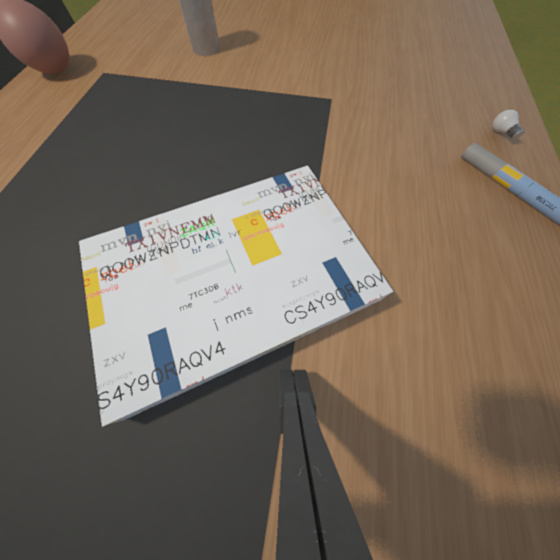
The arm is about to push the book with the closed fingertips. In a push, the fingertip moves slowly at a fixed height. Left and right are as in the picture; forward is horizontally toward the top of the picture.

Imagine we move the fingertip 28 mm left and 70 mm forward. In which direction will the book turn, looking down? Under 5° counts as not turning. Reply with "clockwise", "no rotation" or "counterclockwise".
counterclockwise

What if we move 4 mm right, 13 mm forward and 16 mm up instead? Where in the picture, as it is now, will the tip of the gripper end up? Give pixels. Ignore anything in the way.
(299, 360)

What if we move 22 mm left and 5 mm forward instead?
(262, 371)

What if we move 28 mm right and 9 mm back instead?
(333, 394)

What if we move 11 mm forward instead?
(292, 363)
